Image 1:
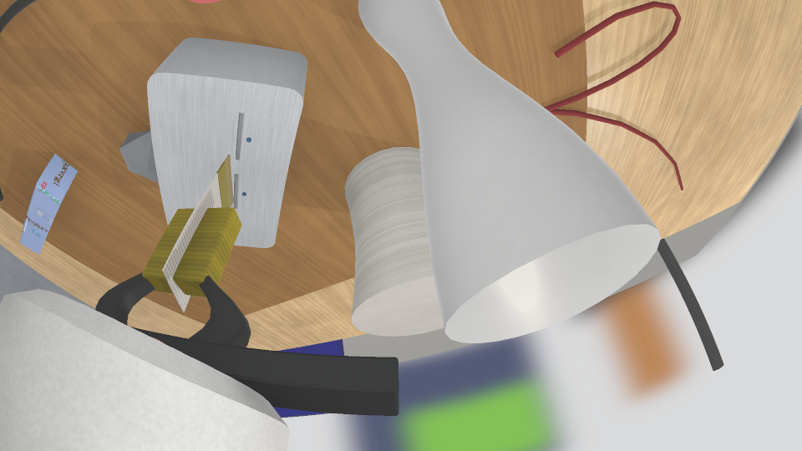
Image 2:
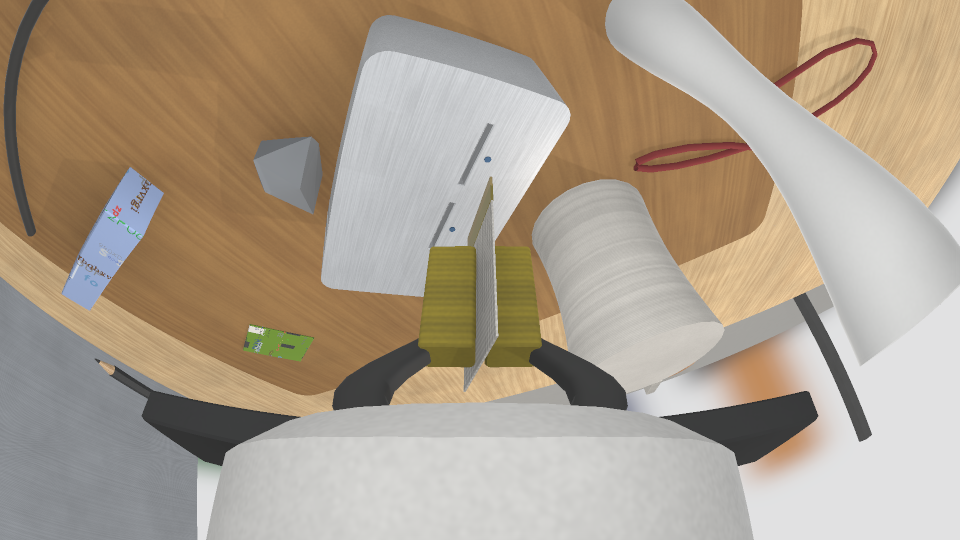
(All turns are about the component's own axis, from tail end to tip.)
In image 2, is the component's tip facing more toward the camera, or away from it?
Away

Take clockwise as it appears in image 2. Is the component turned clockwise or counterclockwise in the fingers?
Clockwise

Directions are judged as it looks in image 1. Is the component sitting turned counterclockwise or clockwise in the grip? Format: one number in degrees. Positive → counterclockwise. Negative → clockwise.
-16
